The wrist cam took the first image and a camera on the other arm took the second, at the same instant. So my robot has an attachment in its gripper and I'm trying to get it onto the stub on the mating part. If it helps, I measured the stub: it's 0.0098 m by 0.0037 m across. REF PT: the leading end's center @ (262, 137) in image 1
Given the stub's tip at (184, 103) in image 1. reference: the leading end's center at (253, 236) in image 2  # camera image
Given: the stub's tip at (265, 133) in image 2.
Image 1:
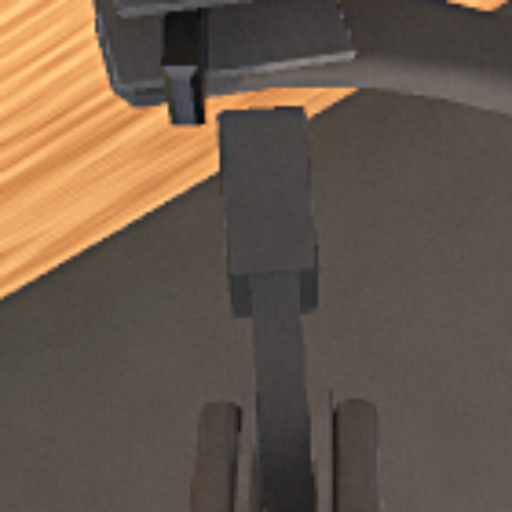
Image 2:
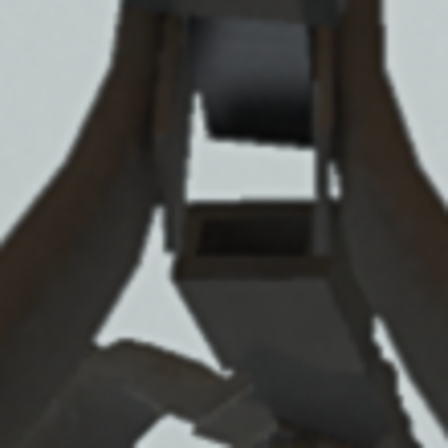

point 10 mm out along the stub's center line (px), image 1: (180, 186)

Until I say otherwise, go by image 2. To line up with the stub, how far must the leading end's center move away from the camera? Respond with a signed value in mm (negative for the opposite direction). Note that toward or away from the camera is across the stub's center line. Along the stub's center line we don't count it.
8
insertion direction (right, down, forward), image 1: [0.00, -0.91, 0.42]
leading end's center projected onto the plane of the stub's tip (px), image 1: (262, 101)

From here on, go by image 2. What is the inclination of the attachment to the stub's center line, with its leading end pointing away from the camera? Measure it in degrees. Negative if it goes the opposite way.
8

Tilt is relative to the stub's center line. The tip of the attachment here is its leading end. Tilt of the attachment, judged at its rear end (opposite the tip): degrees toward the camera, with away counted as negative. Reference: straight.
8°

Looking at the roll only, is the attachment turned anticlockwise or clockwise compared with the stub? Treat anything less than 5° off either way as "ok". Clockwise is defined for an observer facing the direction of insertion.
ok
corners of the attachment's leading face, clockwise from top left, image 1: (215, 109), (305, 103), (304, 162), (222, 168)

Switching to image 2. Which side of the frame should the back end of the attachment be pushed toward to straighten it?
Left

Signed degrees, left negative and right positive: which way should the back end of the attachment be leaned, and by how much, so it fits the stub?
-10°
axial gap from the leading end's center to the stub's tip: 4 mm
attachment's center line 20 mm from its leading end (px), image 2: (309, 351)

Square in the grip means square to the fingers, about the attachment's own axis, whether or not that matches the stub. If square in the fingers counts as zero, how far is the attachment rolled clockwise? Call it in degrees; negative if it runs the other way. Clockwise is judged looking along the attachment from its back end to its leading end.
3
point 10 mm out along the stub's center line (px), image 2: (273, 190)
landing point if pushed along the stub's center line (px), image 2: (250, 212)
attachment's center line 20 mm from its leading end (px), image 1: (276, 330)
